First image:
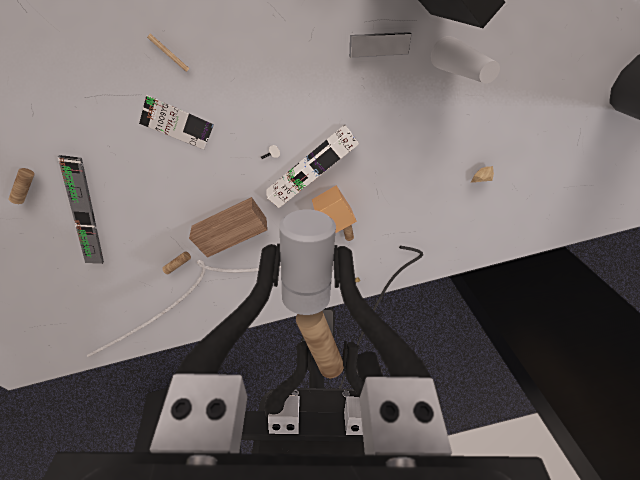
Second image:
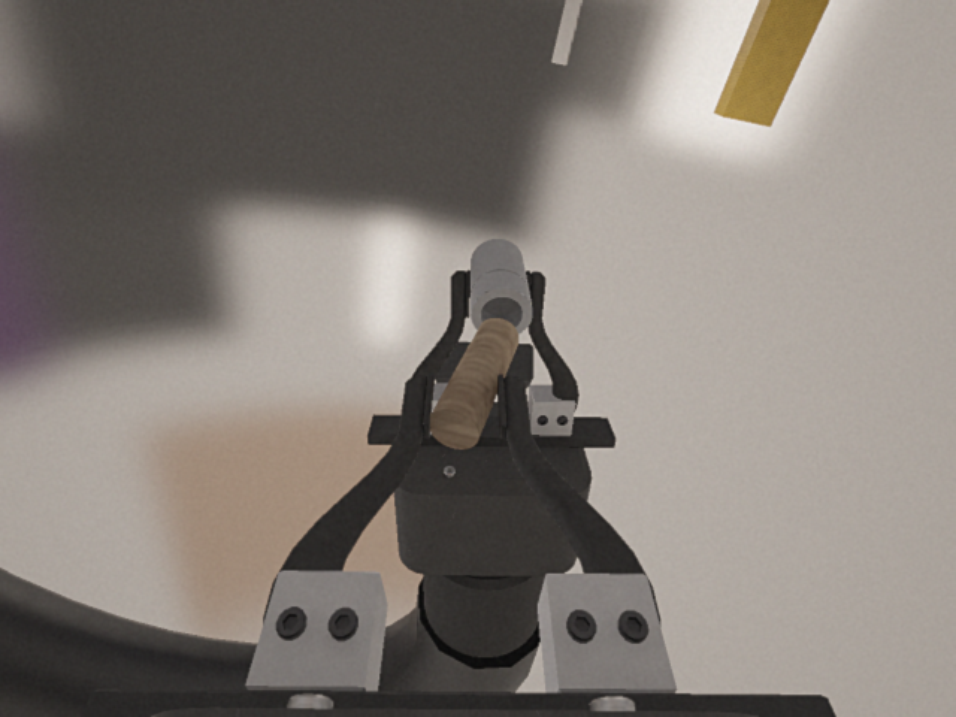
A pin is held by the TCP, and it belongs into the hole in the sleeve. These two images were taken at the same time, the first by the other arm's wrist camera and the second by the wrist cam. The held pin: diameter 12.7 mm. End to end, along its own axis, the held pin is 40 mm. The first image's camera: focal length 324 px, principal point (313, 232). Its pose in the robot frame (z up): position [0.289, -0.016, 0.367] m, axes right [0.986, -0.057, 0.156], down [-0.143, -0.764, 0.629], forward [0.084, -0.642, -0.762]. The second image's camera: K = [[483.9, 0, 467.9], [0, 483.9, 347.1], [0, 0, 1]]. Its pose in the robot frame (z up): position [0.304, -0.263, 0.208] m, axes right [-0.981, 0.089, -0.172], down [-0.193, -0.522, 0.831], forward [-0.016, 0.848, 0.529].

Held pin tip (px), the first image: (309, 316)
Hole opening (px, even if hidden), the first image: (306, 296)
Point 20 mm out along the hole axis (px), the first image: (305, 328)
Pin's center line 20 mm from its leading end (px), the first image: (321, 343)
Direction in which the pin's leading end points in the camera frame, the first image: [-0.28, -0.79, -0.55]
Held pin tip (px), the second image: (498, 336)
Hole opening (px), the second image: (501, 315)
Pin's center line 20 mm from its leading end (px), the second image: (478, 377)
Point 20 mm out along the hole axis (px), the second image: (505, 353)
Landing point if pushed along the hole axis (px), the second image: (496, 311)
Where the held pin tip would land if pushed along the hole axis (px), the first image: (310, 294)
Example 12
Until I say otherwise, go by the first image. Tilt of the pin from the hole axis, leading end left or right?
Left
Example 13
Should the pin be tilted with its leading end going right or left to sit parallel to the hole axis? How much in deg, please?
18 deg right
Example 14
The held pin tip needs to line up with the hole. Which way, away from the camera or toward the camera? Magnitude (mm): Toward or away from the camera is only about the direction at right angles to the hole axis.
1.4 mm toward
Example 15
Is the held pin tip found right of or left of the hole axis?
Right
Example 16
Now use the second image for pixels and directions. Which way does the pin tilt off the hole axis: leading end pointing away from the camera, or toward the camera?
Away
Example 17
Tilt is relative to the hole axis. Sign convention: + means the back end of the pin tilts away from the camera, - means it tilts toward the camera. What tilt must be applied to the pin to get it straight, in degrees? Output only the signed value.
+3
